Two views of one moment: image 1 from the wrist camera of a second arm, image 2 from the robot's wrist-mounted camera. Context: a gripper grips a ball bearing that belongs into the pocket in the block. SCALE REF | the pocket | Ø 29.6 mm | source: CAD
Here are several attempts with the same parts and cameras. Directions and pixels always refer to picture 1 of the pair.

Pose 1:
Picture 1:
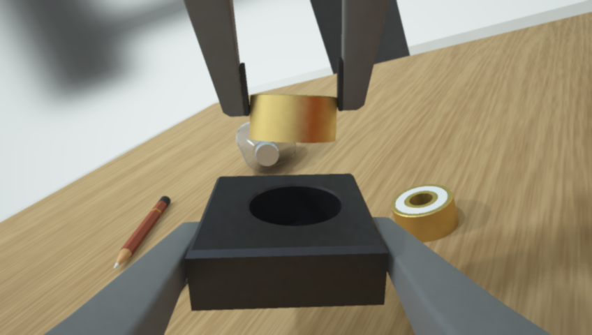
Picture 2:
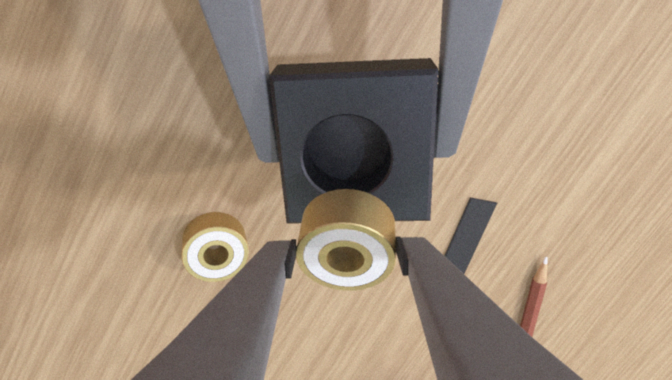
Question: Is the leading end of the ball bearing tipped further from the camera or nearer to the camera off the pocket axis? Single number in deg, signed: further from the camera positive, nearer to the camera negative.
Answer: -12.3
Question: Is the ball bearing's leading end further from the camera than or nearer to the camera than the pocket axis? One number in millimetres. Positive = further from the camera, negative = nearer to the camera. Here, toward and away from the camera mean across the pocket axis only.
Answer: 15.7
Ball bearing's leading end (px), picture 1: (292,139)

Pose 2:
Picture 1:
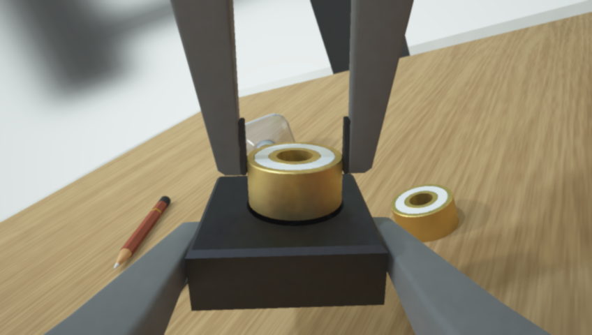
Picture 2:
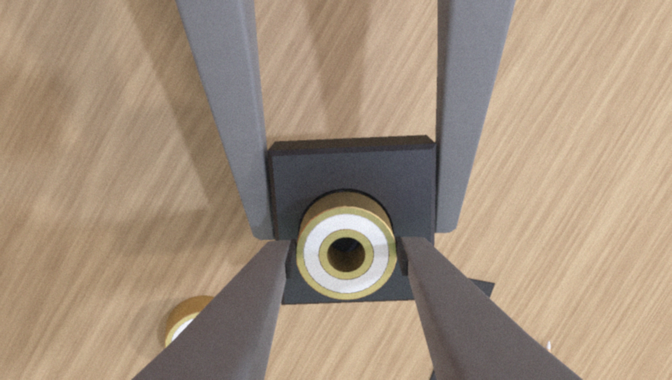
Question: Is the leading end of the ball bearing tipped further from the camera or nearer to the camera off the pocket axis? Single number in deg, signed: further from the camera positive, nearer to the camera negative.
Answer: 0.0
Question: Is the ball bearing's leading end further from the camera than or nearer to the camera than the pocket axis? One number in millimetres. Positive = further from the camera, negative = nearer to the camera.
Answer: 0.0
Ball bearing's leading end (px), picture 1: (295,198)

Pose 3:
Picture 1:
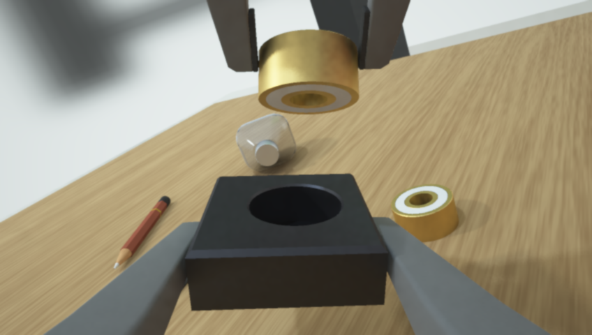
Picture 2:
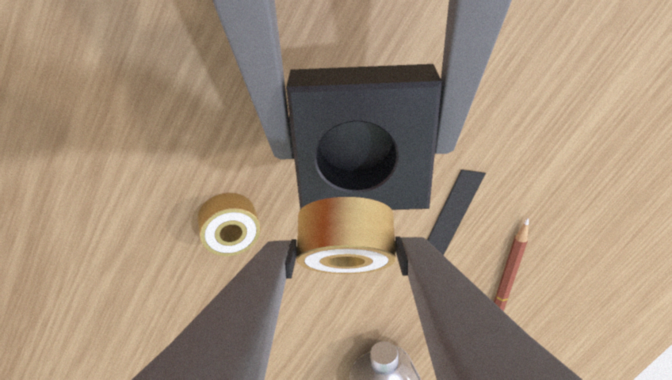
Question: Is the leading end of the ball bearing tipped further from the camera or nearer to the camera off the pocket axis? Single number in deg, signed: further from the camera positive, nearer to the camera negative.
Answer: -29.7
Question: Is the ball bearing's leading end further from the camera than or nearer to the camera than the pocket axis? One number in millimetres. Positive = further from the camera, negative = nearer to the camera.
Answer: 0.9
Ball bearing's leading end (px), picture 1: (308,100)

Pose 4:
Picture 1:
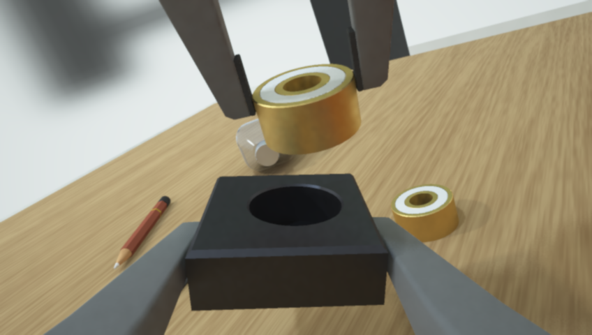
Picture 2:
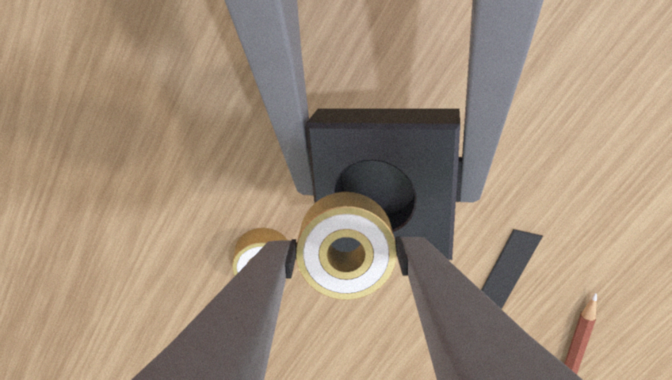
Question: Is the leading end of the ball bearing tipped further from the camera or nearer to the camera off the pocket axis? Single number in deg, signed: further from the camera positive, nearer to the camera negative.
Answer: 11.8
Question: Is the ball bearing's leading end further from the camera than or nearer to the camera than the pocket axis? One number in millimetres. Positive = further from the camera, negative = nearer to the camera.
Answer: 0.9
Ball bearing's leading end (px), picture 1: (312,128)

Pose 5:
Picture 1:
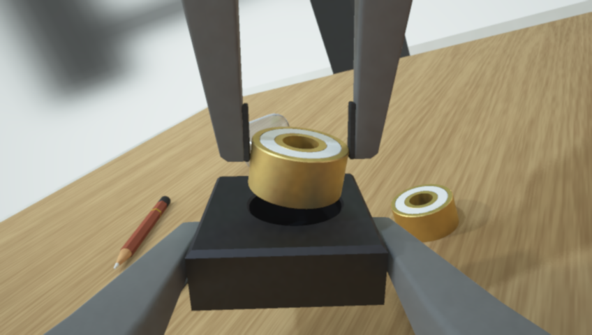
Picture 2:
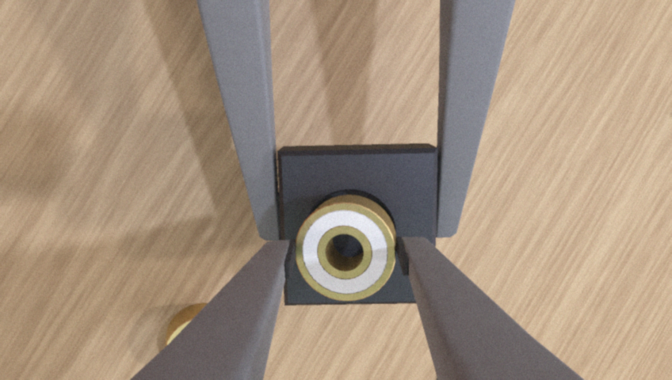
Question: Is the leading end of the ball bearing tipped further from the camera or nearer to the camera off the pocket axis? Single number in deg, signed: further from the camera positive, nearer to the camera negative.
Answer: 3.0
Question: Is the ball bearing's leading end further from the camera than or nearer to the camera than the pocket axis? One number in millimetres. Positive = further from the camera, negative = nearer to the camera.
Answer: 0.0
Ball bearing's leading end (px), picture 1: (295,185)

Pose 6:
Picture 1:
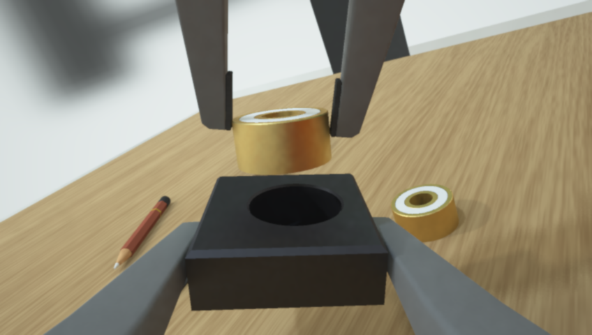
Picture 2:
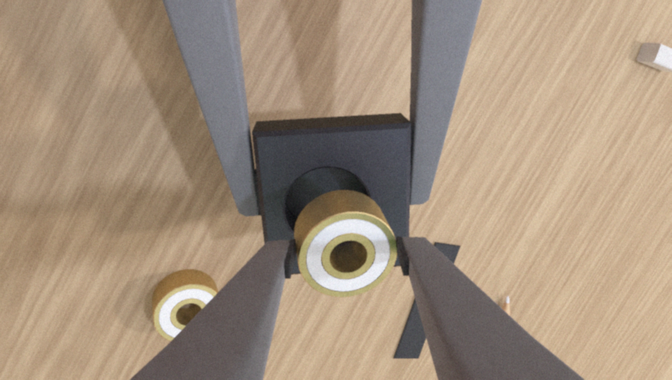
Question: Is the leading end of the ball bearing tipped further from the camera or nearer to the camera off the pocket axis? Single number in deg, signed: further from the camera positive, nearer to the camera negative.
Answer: -4.8
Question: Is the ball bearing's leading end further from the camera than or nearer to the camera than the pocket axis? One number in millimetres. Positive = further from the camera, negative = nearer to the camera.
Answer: 2.2
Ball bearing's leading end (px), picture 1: (284,160)
